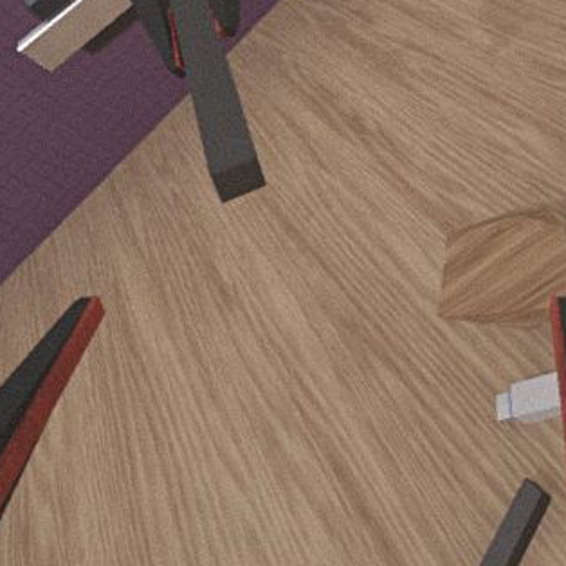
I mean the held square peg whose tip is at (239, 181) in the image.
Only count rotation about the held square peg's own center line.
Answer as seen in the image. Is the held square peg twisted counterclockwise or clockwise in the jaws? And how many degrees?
Clockwise, 26°
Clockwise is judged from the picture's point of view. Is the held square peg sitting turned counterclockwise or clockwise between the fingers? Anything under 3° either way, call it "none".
Clockwise
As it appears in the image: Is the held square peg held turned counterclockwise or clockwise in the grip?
Clockwise
